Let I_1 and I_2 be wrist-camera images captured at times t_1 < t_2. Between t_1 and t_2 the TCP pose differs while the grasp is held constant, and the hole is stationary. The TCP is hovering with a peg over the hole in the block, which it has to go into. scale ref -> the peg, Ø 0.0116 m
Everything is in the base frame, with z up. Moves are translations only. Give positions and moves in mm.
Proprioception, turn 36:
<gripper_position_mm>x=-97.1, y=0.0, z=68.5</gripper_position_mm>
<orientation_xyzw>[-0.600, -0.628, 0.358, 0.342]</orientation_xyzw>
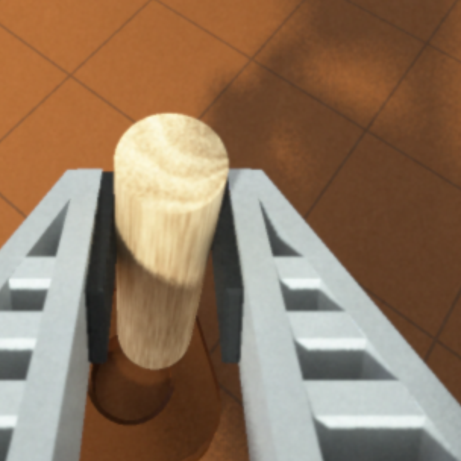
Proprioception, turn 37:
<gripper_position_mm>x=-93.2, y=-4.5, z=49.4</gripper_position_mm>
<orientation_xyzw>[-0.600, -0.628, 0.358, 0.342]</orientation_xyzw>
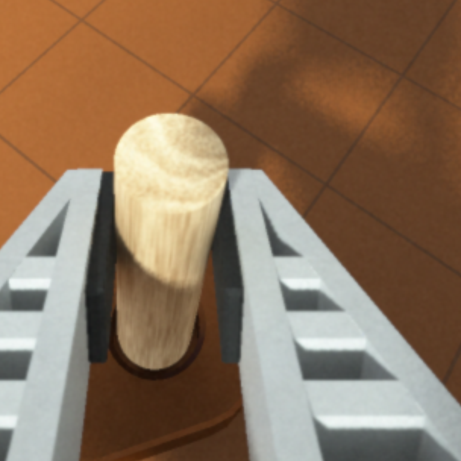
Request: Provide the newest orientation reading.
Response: [-0.600, -0.628, 0.358, 0.342]
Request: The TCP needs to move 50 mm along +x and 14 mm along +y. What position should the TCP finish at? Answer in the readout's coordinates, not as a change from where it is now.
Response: x=-43.2, y=9.5, z=49.4
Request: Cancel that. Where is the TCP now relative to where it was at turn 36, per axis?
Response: x=3.9, y=-4.5, z=-19.1
